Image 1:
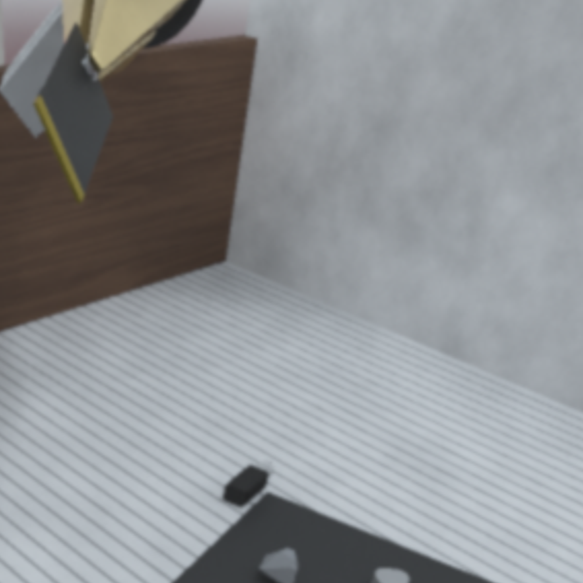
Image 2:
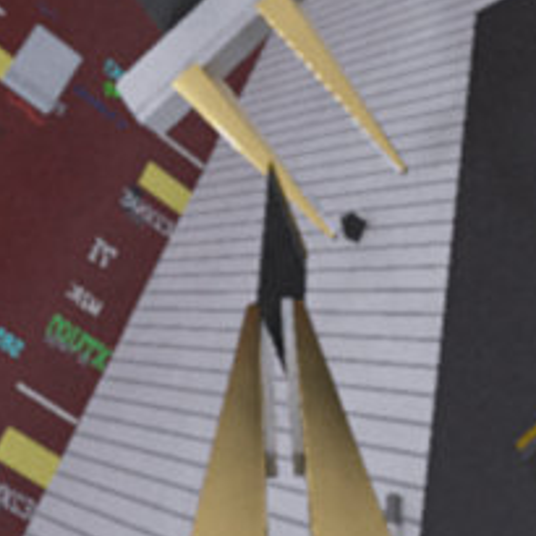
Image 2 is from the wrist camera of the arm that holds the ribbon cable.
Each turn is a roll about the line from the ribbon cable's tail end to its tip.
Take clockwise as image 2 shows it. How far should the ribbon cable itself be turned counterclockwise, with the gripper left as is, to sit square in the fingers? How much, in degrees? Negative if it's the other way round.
-17
